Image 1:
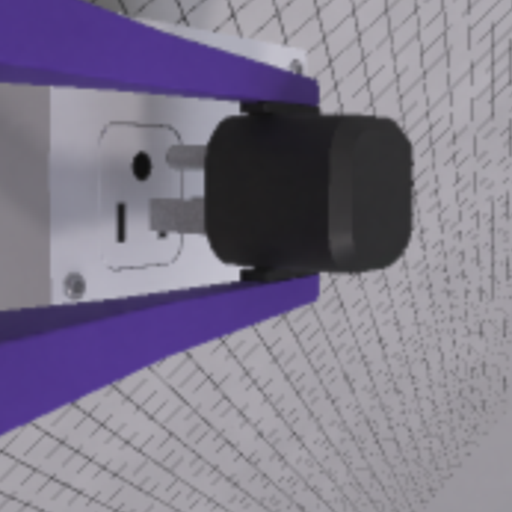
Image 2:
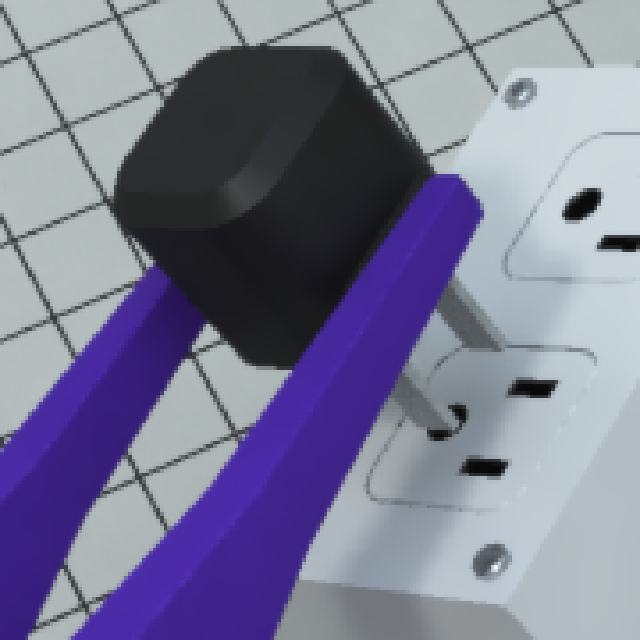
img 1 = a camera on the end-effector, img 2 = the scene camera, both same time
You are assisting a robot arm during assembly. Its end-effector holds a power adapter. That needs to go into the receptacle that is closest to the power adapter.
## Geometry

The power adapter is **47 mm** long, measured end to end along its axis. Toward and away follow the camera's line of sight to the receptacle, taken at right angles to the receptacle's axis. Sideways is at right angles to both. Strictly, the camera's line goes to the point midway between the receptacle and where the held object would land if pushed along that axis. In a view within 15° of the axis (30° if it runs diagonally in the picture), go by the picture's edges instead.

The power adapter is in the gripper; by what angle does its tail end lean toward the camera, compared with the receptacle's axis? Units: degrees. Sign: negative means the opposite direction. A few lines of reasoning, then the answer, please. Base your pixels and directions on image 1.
If it were straight, the power adapter would be seen about 50° from end-on
It's seen about 50° from end-on
Its tail end leans 50 - 50 = 0°
Answer: 0
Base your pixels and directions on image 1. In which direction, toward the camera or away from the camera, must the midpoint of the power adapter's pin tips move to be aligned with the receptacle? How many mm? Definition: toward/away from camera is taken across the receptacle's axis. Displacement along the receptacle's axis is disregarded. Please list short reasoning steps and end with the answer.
Image 1: tip at [171, 187], receptacle at [142, 195]
Image 2: tip at [436, 384], receptacle at [479, 425]
Let g be the gap along the axis, d the offset away from image 1's camera, and s the offset downward in image 1
s ≈ -1.8 mm
In image 1 it looks 5.9 mm out along the axis: 0.75 g + 0.66 d = 5.9
In image 2 it looks -0.8 mm across the axis (right is positive): 0.88 d + 0.47 s = -0.8
Solving: g = 7.8 mm, d = 0.1 mm
Answer: Toward, 0.1 mm
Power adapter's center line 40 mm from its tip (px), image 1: [347, 192]
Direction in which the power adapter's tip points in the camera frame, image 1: [-0.92, -0.02, 0.39]
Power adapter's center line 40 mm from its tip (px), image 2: [250, 163]
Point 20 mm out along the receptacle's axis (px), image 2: [390, 321]
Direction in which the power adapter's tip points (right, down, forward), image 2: [0.45, 0.57, 0.69]
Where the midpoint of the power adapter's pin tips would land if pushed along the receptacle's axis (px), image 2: [470, 423]
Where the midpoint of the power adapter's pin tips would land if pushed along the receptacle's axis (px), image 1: [142, 186]
